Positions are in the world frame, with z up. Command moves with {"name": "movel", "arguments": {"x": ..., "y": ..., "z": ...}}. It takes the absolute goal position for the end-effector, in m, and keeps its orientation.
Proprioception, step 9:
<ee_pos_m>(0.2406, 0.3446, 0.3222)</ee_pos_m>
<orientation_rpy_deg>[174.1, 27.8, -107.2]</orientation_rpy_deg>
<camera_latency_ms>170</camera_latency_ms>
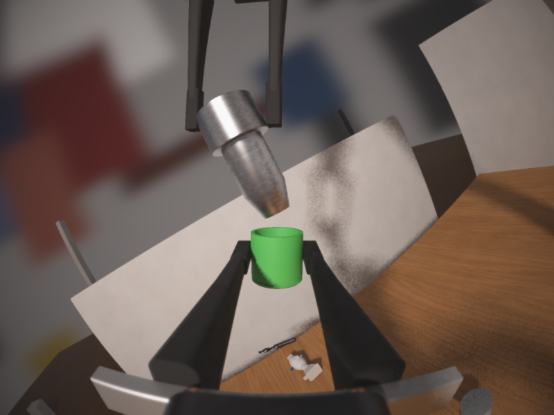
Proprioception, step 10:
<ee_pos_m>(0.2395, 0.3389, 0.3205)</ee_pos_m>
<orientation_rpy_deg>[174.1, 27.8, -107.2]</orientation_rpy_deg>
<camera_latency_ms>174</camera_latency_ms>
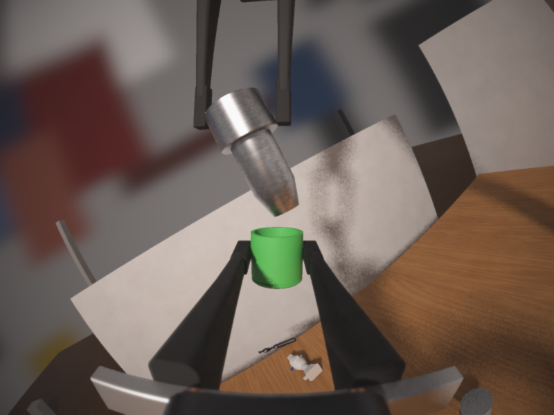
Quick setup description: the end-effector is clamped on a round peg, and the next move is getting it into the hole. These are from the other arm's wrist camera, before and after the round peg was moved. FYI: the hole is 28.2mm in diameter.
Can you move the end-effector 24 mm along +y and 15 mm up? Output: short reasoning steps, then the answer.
Now at (0.2395, 0.3389, 0.3205)
Move by (0.0000, 0.0240, 0.0150)
x: 0.2395 + 0.0000 = 0.2395
y: 0.3389 + 0.0240 = 0.3629
z: 0.3205 + 0.0150 = 0.3355
Answer: {"name": "movel", "arguments": {"x": 0.2395, "y": 0.3629, "z": 0.3355}}

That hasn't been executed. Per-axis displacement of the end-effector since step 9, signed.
(-0.0011, -0.0057, -0.0017)
